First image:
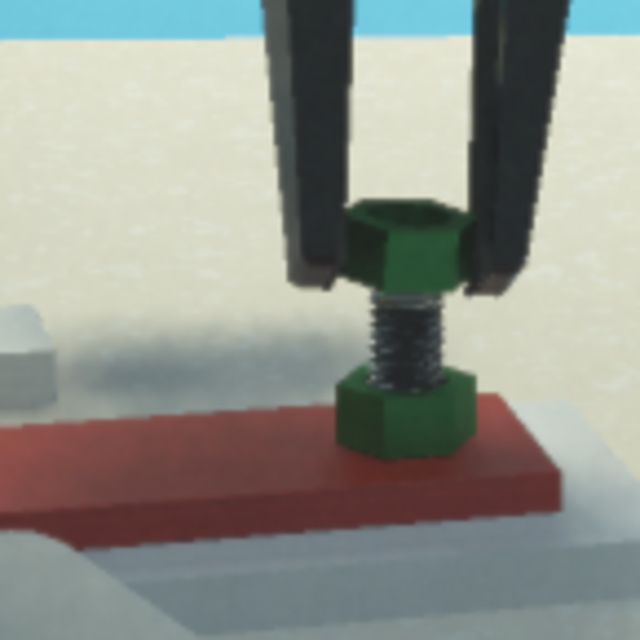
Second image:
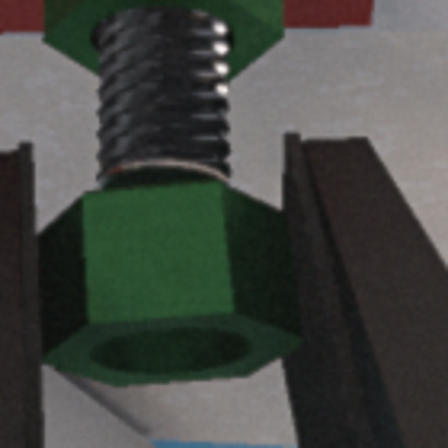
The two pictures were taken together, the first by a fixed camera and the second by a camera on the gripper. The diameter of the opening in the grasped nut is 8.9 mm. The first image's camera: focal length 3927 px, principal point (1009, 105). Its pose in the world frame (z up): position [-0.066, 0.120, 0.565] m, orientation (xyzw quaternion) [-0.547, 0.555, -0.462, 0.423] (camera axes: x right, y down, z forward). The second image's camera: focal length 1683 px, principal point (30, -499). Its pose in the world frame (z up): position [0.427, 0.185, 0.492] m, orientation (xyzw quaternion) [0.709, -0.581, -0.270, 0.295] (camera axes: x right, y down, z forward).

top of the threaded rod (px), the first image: (406, 293)
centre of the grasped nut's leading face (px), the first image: (404, 277)
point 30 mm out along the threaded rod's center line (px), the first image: (407, 11)
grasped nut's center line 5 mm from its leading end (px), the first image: (408, 231)
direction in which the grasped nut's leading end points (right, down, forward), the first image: [-0.11, 0.97, 0.22]
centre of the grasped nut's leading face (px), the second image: (161, 222)
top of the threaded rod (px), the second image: (164, 194)
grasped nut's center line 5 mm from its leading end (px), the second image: (168, 316)
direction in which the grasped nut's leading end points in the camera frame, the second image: [-0.03, -0.75, 0.66]
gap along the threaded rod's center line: 1.7 mm
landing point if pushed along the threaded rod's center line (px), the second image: (160, 192)
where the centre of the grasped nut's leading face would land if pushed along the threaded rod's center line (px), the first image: (404, 292)
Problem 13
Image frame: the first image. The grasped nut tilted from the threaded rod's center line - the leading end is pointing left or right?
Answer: left
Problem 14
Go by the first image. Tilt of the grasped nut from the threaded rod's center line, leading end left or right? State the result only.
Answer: left
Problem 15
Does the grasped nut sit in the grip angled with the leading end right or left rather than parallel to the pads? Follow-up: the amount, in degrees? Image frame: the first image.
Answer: 0 deg
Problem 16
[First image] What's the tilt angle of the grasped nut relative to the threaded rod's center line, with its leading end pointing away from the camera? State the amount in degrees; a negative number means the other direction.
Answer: 1
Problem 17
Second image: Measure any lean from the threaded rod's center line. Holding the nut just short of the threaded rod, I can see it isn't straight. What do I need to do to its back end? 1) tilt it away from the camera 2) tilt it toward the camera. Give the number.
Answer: 2
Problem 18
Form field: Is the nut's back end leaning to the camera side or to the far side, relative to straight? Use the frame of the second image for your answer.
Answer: The back end leans 2° to the far side.
